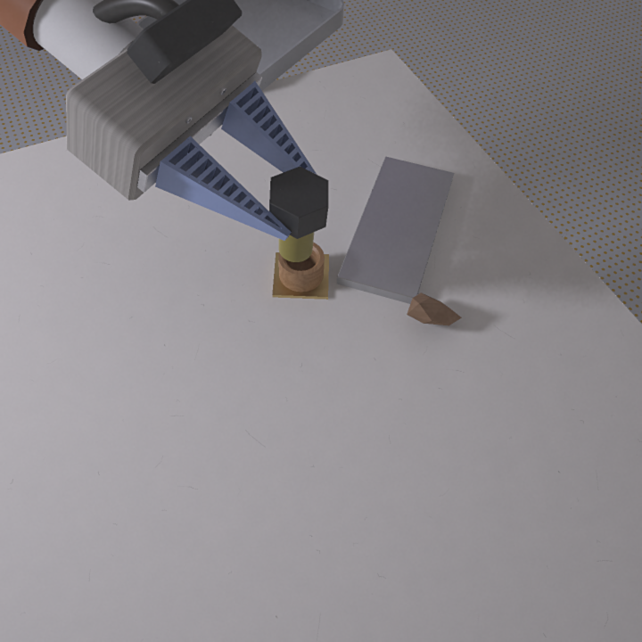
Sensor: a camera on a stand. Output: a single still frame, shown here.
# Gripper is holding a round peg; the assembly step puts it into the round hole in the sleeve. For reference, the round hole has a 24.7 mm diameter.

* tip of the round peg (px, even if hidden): (295, 249)
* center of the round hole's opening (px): (301, 256)
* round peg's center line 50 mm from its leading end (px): (298, 204)
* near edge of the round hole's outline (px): (301, 269)
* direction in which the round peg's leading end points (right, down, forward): [-0.07, 0.50, 0.86]
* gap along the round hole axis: 29.9 mm
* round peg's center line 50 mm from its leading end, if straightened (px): (295, 198)
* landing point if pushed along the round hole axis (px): (295, 275)
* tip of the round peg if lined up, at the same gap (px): (301, 230)
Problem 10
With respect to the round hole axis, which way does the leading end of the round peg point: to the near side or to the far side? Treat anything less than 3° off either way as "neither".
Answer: far side
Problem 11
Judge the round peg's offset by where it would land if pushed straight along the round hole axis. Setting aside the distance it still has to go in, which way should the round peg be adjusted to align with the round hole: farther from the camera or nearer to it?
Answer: Farther
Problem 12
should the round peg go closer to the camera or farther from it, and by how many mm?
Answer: farther from the camera, 18.1 mm
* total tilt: 6°
